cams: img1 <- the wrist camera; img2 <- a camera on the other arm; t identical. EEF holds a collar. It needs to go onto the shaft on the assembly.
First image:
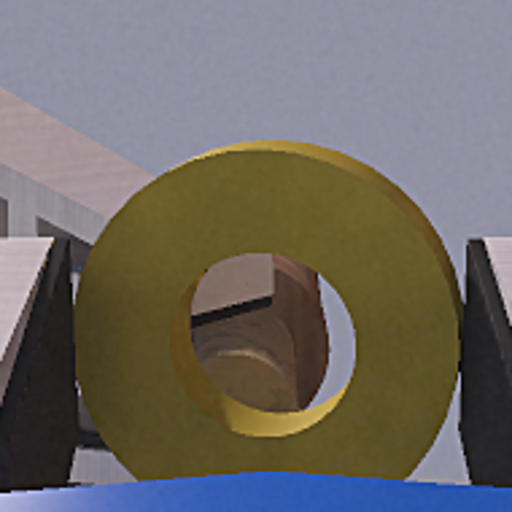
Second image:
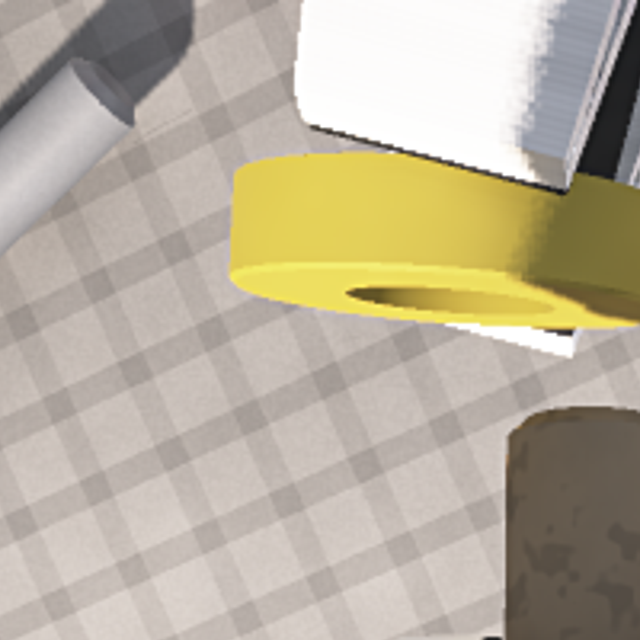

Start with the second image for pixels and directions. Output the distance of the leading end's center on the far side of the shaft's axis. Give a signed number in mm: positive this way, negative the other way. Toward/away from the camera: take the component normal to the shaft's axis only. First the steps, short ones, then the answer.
The second image: leading end at [451, 301], shaft at [593, 422]
The first image: leading end at [277, 326], shaft at [233, 421]
Let g be the gap along the axis, d the offset away from the second image's camera, and s the offset to the right in the second image
s ≈ -8.0 mm
In the second image it looks 6.7 mm out along the axis: 0.97 g - 0.23 d - 0.01 s = 6.7
In the first image it looks 2.3 mm across the axis (right is positive): 0.99 d + 0.13 s = 2.3
Solving: g = 7.6 mm, d = 3.4 mm
So: 3.4
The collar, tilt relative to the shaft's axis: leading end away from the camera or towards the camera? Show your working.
Leading end at [451, 301]
10 mm back along its center line: [461, 121]
If it were straight, that would be at [453, 129]
The difference has a component of 11.8 px towards the camera
At about 6.71 px/mm, that's 11.8 / 6.71 = 1.8 mm
Its rear end leans asin(1.8 / 10) = 10° that way, so its leading end points away from the camera
So: Away
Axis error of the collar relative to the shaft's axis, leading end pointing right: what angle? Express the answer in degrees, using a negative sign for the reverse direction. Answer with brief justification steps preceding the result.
Leading end at [451, 301]
10 mm back along its center line: [461, 121]
If it were straight, that would be at [453, 129]
The difference has a component of 8.9 px right
At about 17.73 px/mm, that's 8.9 / 17.73 = 0.5 mm
Its rear end leans asin(0.5 / 10) = 3° that way, so its leading end points left
So: -3
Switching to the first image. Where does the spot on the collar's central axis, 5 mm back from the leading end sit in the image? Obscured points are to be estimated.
[264, 343]
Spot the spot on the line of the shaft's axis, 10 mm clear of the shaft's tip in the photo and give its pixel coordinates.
[230, 454]
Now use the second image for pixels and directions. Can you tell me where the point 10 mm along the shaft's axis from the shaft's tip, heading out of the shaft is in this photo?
[594, 244]
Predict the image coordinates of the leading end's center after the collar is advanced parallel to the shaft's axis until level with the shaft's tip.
[449, 434]
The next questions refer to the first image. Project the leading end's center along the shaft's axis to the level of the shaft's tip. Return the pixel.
[277, 309]
